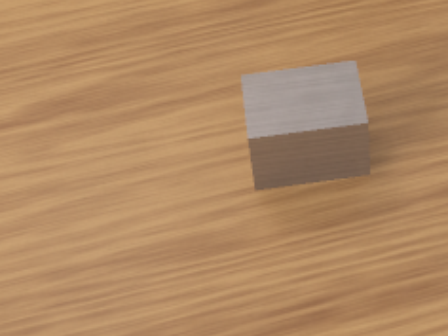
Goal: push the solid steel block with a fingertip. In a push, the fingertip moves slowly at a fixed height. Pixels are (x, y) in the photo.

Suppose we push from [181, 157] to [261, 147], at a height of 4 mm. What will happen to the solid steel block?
It slides along with almost no turn.
